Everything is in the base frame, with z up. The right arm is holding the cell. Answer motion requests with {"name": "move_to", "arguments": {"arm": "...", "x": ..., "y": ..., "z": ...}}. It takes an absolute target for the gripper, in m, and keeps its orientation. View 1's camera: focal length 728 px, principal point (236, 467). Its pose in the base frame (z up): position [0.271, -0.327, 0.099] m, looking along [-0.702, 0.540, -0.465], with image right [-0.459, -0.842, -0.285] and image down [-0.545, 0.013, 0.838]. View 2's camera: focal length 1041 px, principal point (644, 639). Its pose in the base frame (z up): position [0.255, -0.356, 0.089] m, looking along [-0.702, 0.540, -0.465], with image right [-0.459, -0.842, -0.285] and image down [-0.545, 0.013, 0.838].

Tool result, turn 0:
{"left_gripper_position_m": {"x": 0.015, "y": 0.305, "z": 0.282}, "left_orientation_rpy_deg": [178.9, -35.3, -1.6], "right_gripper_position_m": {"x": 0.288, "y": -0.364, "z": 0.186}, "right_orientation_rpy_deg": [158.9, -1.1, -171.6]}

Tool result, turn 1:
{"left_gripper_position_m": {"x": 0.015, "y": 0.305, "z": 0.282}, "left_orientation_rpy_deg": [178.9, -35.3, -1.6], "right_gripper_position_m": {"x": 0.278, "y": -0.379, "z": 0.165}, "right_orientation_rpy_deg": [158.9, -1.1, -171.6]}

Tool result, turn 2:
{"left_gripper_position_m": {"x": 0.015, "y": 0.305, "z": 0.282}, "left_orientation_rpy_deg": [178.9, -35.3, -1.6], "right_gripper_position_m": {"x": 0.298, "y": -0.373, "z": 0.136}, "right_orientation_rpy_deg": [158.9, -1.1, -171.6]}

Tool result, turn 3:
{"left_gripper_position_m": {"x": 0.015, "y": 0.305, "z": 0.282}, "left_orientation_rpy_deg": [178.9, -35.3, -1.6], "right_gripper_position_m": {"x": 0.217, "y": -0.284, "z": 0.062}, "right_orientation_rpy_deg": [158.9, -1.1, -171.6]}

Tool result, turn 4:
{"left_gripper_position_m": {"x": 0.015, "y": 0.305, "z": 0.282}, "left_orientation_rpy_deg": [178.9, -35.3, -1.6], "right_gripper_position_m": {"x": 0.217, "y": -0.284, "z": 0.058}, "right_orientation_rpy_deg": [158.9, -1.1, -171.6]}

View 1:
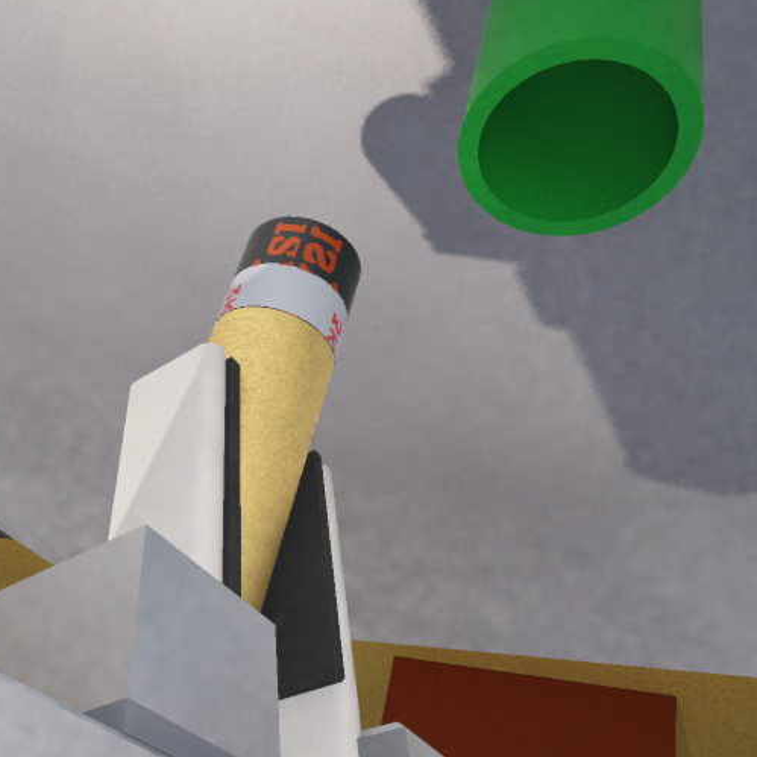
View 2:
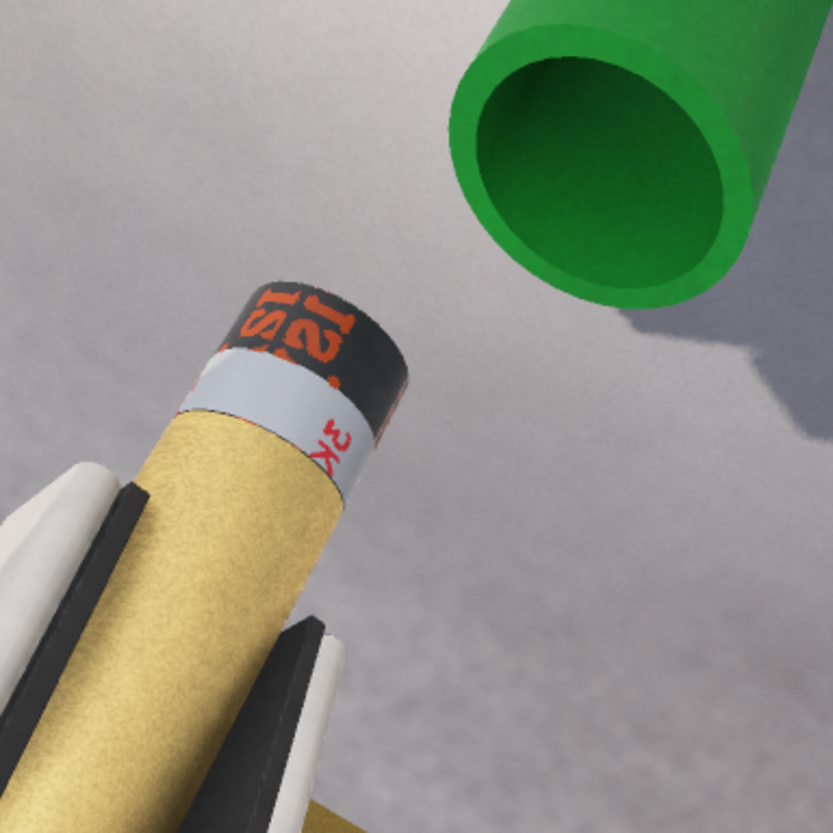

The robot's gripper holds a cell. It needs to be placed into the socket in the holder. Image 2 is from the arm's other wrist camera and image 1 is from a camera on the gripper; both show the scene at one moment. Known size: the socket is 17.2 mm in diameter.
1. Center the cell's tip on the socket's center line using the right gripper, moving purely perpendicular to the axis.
{"name": "move_to", "arguments": {"arm": "right", "x": 0.223, "y": -0.315, "z": 0.058}}

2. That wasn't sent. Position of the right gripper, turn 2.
{"x": 0.298, "y": -0.373, "z": 0.136}

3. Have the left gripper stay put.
{"name": "move_to", "arguments": {"arm": "left", "x": 0.015, "y": 0.305, "z": 0.282}}

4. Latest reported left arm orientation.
[178.9, -35.3, -1.6]
